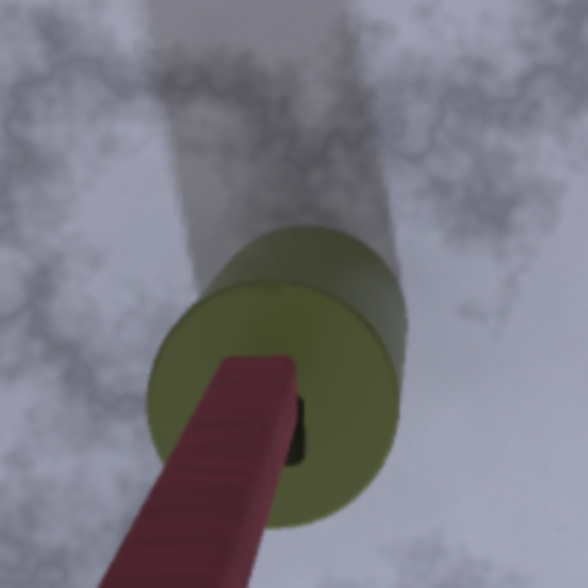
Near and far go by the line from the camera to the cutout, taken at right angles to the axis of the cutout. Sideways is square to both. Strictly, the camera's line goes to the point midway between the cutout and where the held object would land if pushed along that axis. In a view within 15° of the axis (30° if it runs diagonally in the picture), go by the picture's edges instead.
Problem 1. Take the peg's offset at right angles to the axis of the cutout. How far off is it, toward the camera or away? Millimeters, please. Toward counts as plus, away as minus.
+9.4 mm
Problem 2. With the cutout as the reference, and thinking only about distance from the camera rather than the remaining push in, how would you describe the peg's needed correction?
Further from the camera
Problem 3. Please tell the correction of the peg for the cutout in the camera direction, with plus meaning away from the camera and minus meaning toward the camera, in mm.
+9.4 mm
